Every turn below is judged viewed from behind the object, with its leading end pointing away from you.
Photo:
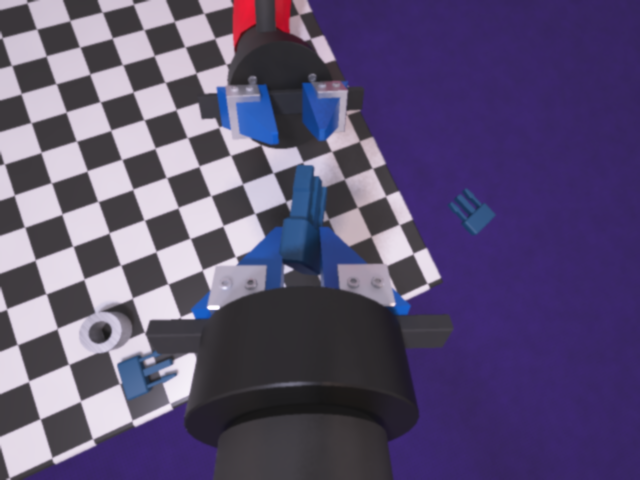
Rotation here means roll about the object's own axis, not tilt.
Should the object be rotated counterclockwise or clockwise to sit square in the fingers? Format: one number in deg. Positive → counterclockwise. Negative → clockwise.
-17
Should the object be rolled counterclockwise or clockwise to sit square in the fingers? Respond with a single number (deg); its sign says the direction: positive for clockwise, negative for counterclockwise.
17
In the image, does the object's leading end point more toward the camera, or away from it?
Away
